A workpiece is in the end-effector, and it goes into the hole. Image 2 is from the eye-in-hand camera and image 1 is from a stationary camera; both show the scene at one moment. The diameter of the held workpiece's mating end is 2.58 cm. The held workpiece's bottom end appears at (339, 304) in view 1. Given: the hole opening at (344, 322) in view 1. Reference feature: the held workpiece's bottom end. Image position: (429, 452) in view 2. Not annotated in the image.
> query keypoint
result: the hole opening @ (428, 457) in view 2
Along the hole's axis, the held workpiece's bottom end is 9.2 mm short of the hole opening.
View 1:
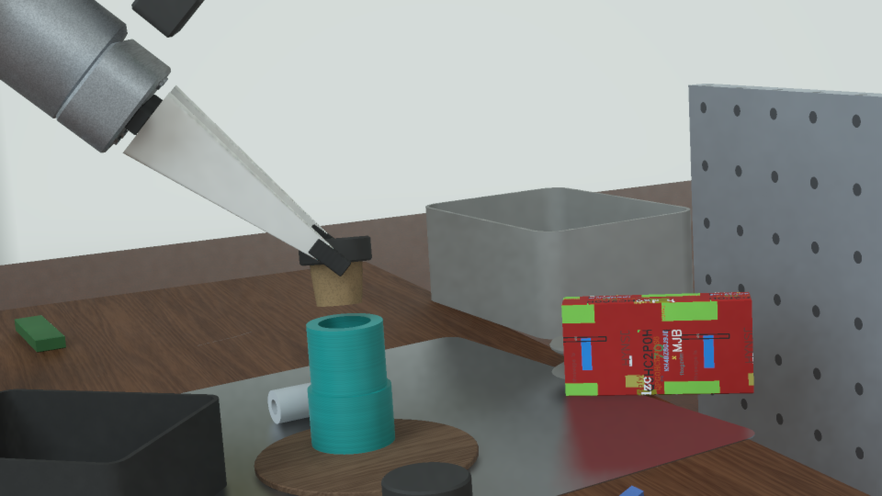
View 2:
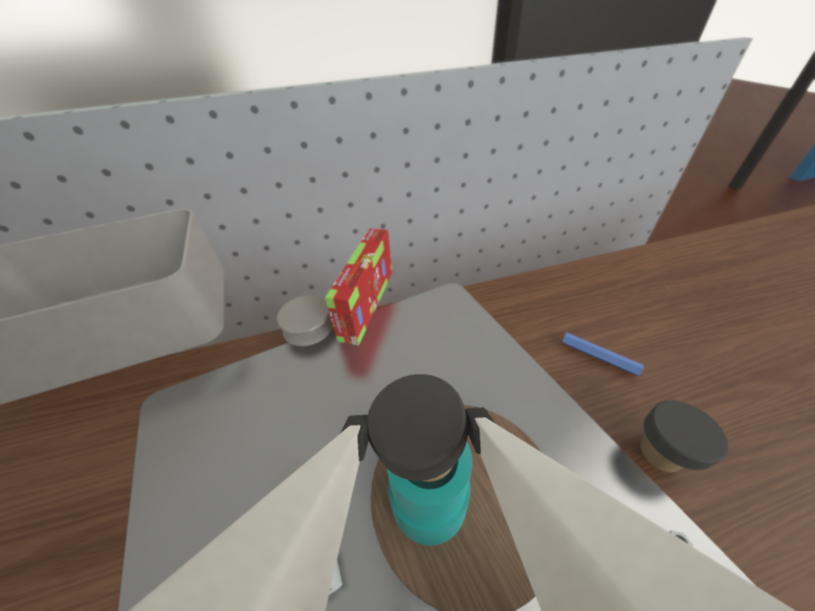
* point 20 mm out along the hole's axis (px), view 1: (341, 282)
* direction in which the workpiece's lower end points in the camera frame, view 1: [0.08, 1.00, 0.01]
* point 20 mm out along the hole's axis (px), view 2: (428, 437)
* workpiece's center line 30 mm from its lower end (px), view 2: (415, 419)
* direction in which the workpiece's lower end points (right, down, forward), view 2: [0.21, 0.71, 0.67]
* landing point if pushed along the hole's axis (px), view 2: (429, 461)
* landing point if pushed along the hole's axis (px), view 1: (340, 322)

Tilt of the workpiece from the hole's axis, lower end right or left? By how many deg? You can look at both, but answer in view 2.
right, 9°

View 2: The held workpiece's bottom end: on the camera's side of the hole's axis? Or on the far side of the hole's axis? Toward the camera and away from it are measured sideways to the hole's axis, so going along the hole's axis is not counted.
camera's side

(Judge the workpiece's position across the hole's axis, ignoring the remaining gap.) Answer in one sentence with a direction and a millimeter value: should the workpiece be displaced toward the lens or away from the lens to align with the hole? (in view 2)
It should be displaced 2 mm away from the lens.

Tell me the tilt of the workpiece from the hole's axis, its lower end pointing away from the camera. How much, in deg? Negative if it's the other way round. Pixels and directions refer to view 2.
+1

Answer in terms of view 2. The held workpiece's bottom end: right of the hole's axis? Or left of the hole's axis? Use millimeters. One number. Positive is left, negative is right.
0

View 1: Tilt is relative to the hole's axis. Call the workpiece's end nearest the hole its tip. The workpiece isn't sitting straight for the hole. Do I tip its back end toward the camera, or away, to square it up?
Toward
